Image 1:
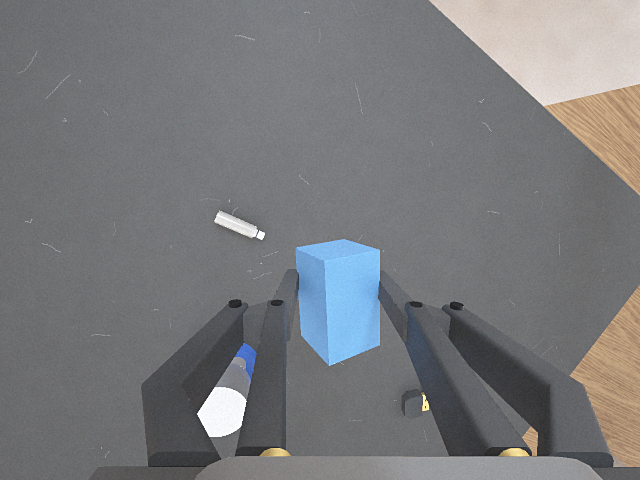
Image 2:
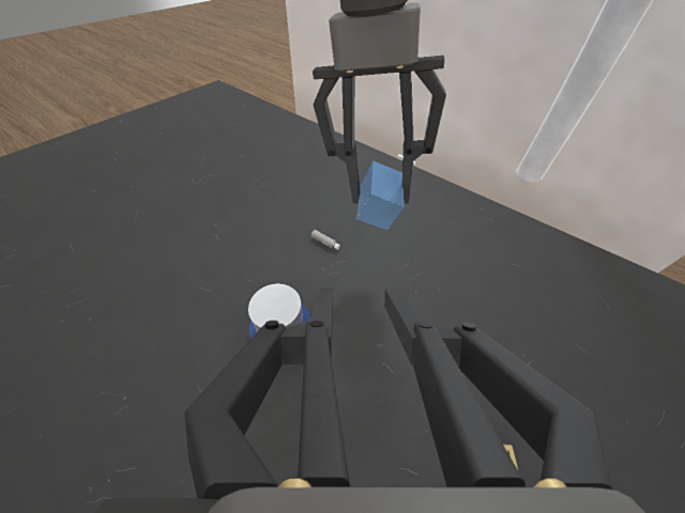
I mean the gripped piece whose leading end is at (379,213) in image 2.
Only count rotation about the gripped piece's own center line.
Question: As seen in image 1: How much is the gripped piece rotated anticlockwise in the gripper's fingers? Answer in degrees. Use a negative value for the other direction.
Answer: 28
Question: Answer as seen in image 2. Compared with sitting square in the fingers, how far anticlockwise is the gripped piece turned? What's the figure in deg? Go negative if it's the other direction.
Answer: -28
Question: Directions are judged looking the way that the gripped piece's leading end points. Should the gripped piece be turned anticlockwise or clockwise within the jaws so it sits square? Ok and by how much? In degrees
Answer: 28° clockwise
